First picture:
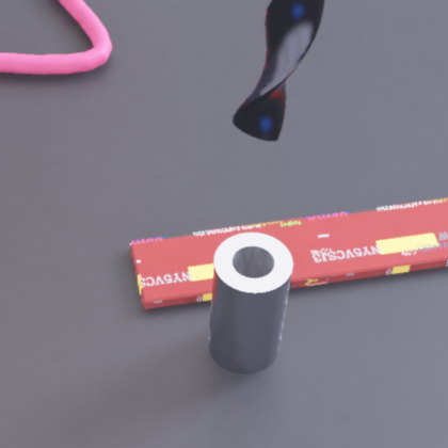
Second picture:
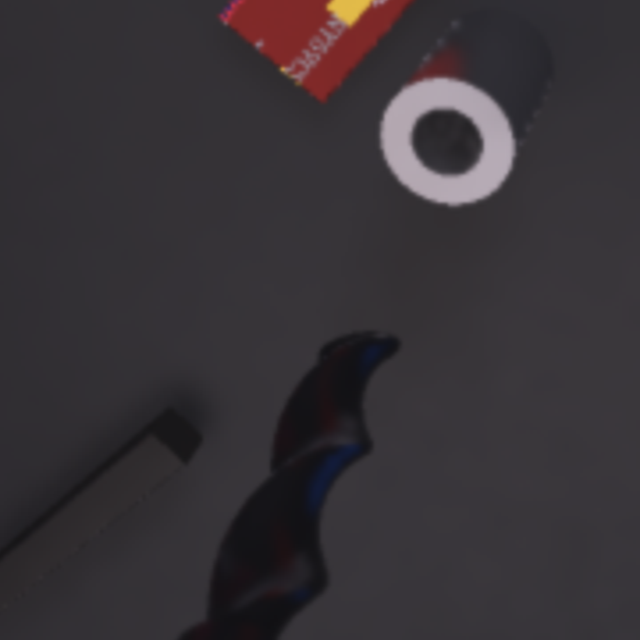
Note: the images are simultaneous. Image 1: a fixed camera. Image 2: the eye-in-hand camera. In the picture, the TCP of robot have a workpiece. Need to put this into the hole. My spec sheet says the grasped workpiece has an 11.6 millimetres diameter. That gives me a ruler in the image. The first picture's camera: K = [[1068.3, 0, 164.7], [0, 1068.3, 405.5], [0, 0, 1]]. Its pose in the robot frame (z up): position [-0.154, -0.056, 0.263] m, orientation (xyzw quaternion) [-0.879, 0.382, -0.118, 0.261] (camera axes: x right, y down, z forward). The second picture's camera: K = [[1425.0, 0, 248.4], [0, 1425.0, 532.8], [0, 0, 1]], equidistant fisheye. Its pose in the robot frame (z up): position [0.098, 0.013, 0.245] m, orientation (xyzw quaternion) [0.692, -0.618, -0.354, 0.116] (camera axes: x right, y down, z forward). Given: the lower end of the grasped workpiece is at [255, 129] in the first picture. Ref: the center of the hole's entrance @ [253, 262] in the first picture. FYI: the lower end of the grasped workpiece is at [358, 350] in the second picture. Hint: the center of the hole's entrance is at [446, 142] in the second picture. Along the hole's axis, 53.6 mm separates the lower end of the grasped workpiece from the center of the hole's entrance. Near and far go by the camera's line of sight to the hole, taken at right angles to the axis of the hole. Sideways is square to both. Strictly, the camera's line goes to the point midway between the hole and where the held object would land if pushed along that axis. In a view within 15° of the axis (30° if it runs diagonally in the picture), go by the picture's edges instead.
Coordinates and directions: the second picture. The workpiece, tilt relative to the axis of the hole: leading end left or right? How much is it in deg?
left, 3 deg
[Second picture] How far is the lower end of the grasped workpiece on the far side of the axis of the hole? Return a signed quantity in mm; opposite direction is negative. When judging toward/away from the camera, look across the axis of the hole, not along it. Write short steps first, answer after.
The second picture: leading end at [358, 350], hole at [446, 142]
The first picture: leading end at [255, 129], hole at [253, 262]
Let g be the gap along the axis, d the offset away from the second picture's camera, and s the offset to the right in the second picture
s ≈ 4.5 mm
In the second picture it looks 29.1 mm out along the axis: 0.44 g + 0.9 d - 0.02 s = 29.1
In the first picture it looks 30.1 mm out along the axis: 0.66 g - 0.38 d - 0.65 s = 30.1
Solving: g = 53.6 mm, d = 6.2 mm
Answer: 6.2
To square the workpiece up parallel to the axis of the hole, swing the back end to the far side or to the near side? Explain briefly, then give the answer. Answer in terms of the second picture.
Leading end at [358, 350]
50 mm back along its center line: [279, 552]
If it were straight, that would be at [220, 592]
The difference has a component of 58.7 px to the near side
At about 6.9 px/mm, that's 58.7 / 6.9 = 8.5 mm
Its back end leans asin(8.5 / 50) = 10° that way, so its leading end points to the far side
Answer: far side
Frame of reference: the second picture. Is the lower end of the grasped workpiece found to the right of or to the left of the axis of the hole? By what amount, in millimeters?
right, 4.5 mm
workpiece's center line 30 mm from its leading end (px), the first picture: [292, 20]
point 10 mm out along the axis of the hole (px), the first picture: [256, 237]
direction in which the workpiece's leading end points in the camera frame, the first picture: [-0.19, 0.55, 0.82]
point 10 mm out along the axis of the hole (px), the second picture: [431, 166]
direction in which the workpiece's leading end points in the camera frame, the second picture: [0.22, -0.51, 0.83]
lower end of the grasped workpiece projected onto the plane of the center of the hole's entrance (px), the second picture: [453, 186]
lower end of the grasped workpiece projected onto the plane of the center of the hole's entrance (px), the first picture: [239, 280]
